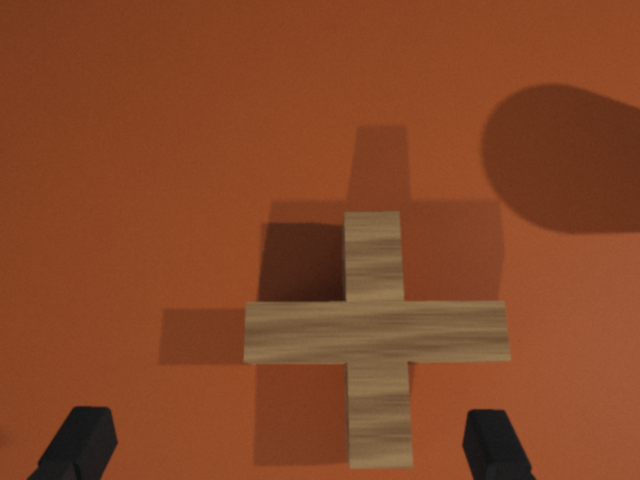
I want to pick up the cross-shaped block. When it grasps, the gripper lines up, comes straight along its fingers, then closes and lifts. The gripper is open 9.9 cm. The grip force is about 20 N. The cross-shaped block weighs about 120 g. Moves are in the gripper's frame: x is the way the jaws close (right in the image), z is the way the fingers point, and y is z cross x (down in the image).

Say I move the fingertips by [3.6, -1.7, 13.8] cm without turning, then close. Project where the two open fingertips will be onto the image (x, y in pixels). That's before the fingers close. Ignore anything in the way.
[278, 205] and [466, 206]

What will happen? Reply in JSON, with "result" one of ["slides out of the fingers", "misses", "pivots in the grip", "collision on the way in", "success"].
{"result": "success"}

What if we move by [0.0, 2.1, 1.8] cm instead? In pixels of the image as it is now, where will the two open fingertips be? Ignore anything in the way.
[145, 432] and [442, 434]

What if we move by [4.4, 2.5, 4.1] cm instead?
[283, 395] and [542, 397]

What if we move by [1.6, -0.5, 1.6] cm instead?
[183, 373] and [502, 375]

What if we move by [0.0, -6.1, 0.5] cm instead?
[83, 219] and [489, 222]

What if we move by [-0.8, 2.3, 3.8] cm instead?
[142, 396] and [407, 398]

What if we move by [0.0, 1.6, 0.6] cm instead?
[131, 451] and [452, 454]

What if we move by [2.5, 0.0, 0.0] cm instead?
[203, 426] and [552, 428]
